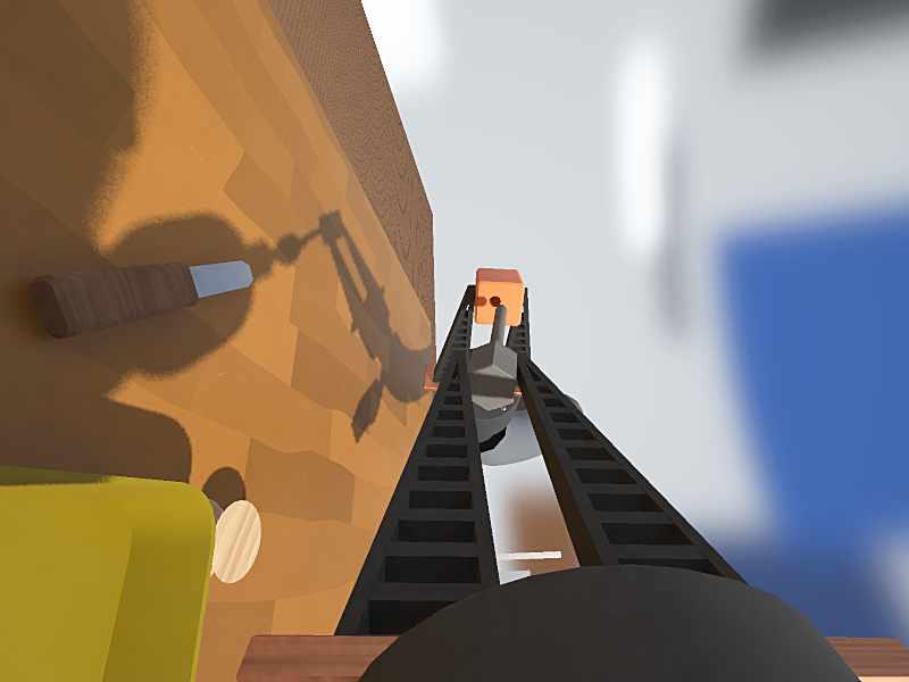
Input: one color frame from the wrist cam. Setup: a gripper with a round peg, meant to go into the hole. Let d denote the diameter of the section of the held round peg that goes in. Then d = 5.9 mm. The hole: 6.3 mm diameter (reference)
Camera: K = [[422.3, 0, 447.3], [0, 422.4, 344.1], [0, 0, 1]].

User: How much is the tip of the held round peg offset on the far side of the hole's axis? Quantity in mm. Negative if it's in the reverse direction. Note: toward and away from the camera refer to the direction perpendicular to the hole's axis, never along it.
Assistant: 0.5

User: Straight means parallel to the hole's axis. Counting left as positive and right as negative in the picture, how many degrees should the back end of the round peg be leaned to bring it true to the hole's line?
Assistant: -7°
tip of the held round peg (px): (501,309)
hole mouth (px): (494,301)
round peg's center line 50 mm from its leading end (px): (494,357)
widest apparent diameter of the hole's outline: 12 px
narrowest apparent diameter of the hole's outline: 11 px
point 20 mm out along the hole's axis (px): (497,315)
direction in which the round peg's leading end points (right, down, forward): [0.17, -0.45, 0.87]
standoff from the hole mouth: 12.6 mm
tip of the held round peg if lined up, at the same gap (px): (496,309)
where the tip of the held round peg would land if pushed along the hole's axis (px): (499,301)
